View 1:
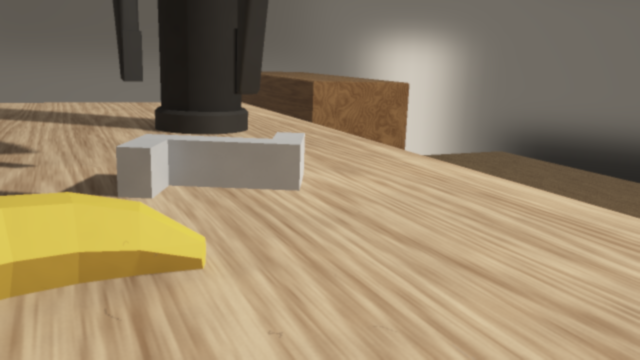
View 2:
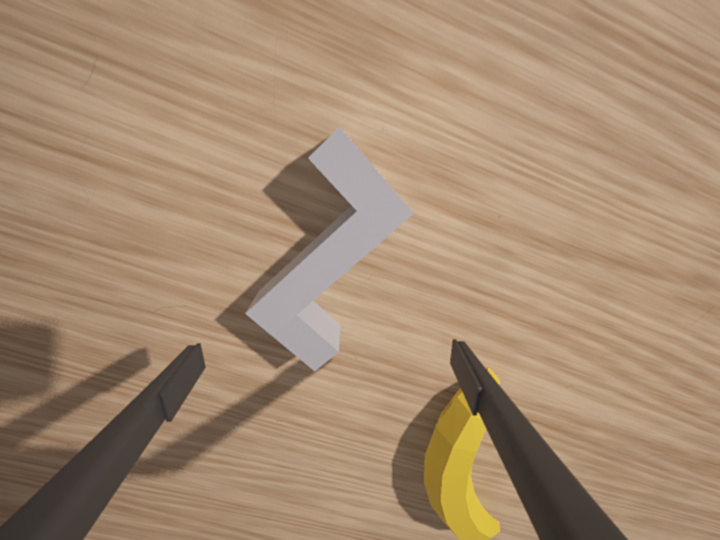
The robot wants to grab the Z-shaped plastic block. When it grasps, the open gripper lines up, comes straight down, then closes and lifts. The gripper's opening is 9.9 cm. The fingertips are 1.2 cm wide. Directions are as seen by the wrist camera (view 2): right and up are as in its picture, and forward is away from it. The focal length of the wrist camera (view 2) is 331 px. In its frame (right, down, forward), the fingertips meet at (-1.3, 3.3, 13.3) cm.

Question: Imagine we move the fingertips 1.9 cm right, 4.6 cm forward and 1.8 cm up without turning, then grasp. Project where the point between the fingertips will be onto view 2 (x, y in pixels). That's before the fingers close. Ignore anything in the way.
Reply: (371, 298)

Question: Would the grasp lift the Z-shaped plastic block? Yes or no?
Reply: No
